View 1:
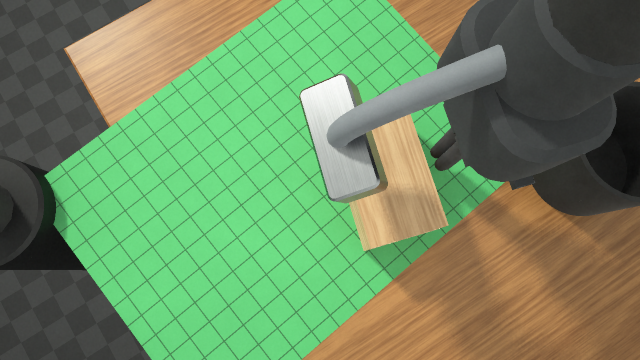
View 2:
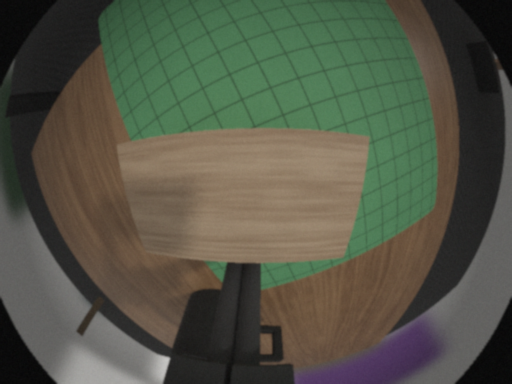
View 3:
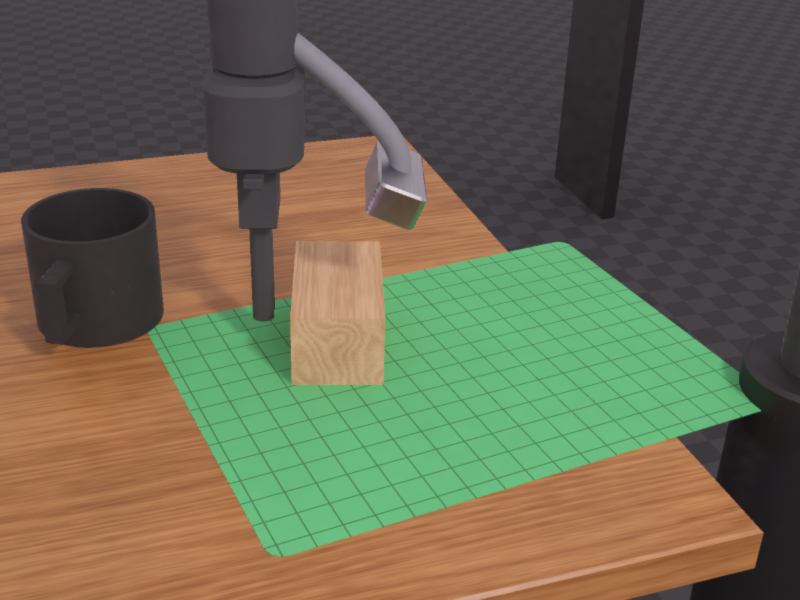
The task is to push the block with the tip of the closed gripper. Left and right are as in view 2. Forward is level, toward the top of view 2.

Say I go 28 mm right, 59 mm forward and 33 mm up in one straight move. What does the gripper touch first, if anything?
The block
